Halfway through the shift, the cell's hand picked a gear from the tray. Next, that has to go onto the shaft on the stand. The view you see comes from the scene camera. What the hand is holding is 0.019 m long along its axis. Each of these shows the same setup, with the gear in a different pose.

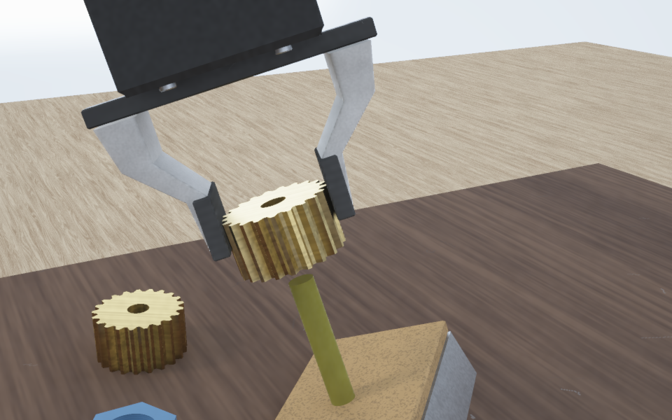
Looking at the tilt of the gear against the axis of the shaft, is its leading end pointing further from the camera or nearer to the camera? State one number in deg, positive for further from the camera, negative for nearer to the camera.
1
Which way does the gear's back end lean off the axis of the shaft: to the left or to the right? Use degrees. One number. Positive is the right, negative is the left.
-1
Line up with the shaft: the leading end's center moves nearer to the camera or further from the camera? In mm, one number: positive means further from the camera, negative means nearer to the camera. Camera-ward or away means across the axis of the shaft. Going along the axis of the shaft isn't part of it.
-3.2
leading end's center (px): [293, 256]
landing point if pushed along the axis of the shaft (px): [300, 276]
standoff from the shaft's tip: 6.9 mm

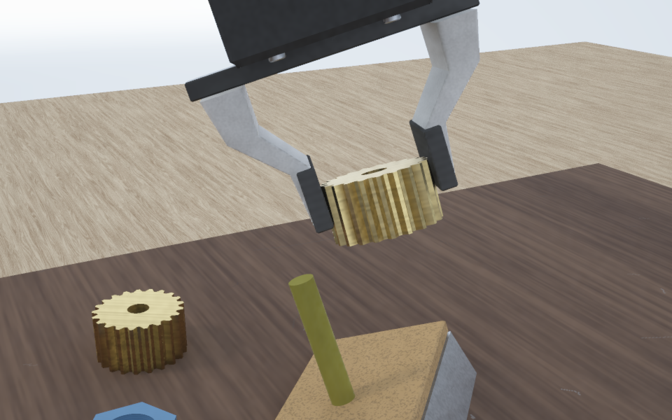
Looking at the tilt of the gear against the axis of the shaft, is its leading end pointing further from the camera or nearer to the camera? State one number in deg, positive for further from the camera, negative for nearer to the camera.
-7
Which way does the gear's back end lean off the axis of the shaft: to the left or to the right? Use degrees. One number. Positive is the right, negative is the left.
4
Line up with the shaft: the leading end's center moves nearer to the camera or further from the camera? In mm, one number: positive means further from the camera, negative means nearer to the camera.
-1.3
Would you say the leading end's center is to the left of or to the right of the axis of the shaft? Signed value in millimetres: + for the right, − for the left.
31.3
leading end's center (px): [389, 229]
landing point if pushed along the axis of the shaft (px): [394, 246]
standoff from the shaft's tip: 6.0 mm

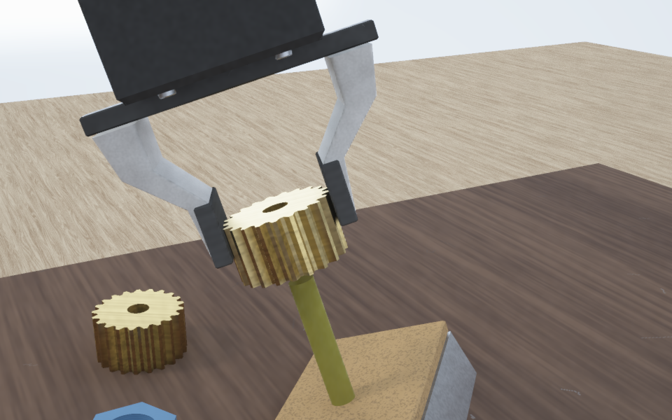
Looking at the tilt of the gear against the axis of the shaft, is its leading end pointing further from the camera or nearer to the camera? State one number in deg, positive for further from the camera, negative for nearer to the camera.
0
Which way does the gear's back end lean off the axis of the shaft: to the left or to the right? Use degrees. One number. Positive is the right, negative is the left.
0
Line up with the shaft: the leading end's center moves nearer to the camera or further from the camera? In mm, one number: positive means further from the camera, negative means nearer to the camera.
0.0
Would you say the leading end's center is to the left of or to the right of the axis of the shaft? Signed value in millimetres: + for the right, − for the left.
0.0
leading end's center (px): [294, 263]
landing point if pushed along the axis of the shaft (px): [300, 279]
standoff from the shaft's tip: 5.8 mm

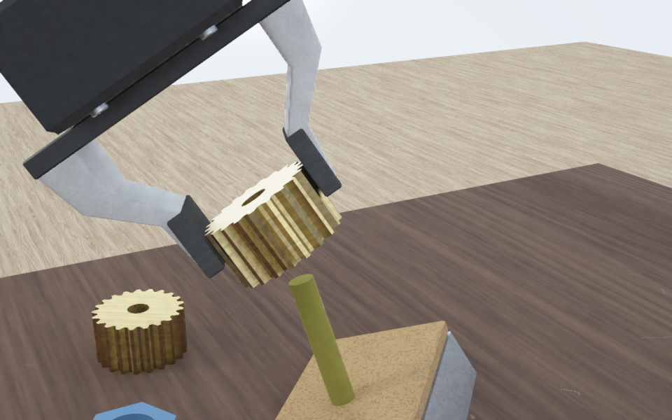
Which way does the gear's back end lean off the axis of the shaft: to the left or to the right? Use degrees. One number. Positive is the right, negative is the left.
-16
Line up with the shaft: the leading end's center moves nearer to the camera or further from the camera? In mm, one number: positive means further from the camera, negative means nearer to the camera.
18.4
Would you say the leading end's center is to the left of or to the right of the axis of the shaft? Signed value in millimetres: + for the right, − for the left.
0.5
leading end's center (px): [291, 249]
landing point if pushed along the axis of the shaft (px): [308, 297]
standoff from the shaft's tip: 15.5 mm

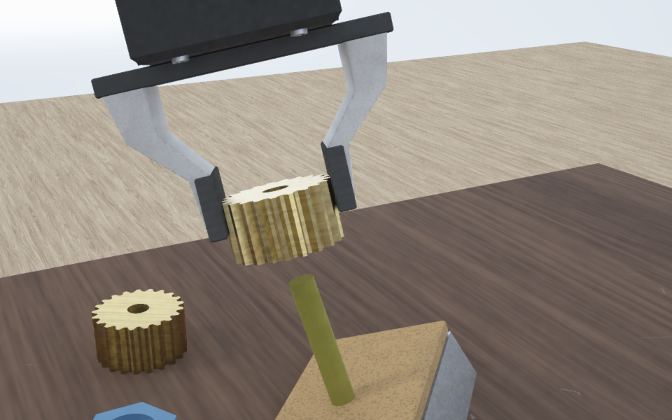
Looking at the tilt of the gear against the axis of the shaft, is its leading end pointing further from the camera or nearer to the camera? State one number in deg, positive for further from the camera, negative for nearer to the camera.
-4
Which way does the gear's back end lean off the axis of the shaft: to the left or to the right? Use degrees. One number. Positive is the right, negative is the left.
6
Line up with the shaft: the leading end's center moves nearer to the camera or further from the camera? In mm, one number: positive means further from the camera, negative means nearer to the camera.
0.1
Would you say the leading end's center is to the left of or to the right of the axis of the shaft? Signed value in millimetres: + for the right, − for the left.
0.0
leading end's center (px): [289, 247]
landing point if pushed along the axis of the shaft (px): [300, 279]
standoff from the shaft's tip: 11.1 mm

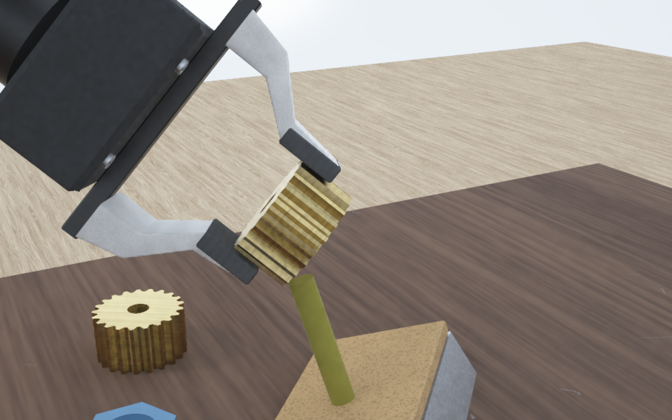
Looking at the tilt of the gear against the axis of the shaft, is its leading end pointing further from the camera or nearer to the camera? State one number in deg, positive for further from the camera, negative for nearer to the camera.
-7
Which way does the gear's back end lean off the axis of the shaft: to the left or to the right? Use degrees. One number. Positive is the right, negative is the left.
-32
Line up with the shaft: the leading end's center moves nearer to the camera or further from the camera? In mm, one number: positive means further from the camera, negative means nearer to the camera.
1.8
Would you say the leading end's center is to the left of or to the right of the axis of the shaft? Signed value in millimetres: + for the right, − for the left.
8.5
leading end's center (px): [316, 240]
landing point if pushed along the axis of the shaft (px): [327, 272]
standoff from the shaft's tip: 10.9 mm

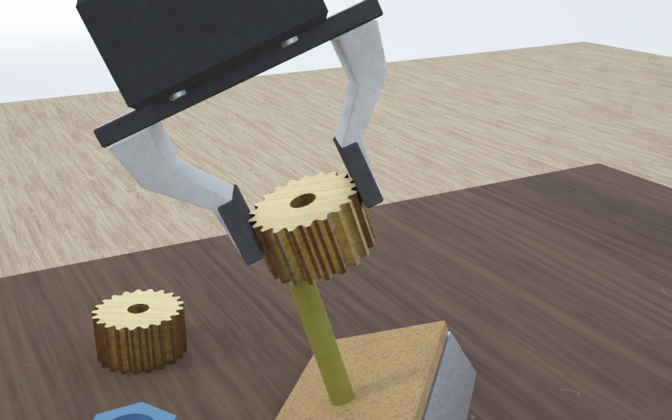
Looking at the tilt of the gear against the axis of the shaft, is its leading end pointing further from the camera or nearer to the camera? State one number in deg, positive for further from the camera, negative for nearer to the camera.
12
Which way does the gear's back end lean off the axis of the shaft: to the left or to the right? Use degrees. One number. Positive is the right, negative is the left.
-2
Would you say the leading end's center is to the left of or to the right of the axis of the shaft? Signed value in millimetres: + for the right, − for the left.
9.1
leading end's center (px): [322, 252]
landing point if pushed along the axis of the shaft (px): [328, 270]
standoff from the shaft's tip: 6.5 mm

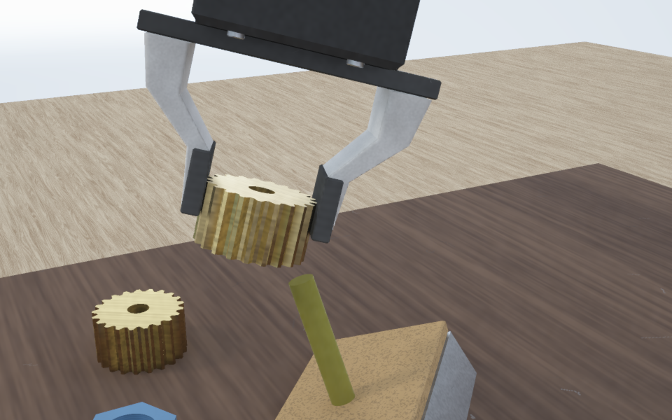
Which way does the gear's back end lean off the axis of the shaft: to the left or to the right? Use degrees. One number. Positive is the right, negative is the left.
31
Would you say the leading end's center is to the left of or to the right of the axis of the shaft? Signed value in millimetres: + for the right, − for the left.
-11.9
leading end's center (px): [248, 248]
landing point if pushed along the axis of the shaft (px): [264, 292]
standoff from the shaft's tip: 15.1 mm
